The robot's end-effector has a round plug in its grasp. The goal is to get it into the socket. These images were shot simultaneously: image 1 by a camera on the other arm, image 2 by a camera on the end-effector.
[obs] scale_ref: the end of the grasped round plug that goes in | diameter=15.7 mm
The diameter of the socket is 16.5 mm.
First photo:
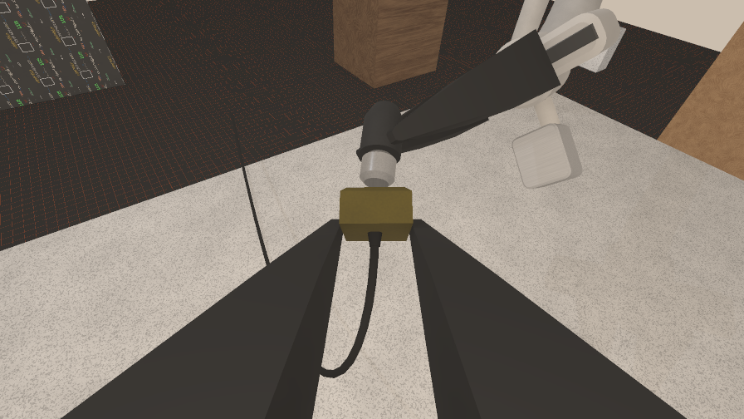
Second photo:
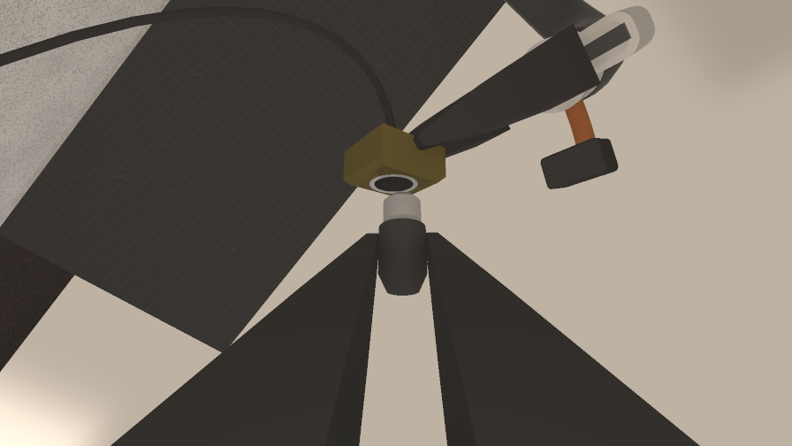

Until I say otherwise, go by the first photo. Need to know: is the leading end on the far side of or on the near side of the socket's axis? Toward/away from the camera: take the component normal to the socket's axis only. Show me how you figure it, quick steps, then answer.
The first photo: leading end at [376, 183], socket at [374, 198]
The second photo: leading end at [401, 198], socket at [393, 184]
Let g be the gap along the axis, d the offset away from the first photo's camera, and s the offset to the right in the first photo
s ≈ 0.6 mm
In the first photo it looks 6.4 mm out along the axis: 0.95 g - 0.32 d = 6.4
In the second photo it looks 3.5 mm across the axis (right is positive): -0.8 d + 0.6 s = 3.5
Solving: g = 5.4 mm, d = -3.9 mm
=> near side
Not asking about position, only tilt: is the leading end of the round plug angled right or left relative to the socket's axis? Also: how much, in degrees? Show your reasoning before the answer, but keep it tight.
Leading end at [376, 183]
30 mm back along its center line: [383, 126]
If it were straight, that would be at [376, 123]
The difference has a component of 7.0 px right
At about 2.13 px/mm, that's 7.0 / 2.13 = 3.3 mm
Its tail end leans asin(3.3 / 30) = 6° that way, so its leading end points left
=> 6° left
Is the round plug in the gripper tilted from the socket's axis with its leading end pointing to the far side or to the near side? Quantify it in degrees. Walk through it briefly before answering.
Leading end at [376, 183]
30 mm back along its center line: [383, 126]
If it were straight, that would be at [376, 123]
The difference has a component of 2.8 px to the far side
At about 1.11 px/mm, that's 2.8 / 1.11 = 2.5 mm
Its tail end leans asin(2.5 / 30) = 5° that way, so its leading end points to the near side
=> 5° to the near side
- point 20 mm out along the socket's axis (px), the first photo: [374, 157]
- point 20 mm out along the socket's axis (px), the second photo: [393, 229]
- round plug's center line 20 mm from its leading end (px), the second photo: [402, 241]
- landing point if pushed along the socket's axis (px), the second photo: [401, 186]
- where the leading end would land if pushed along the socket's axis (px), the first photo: [376, 195]
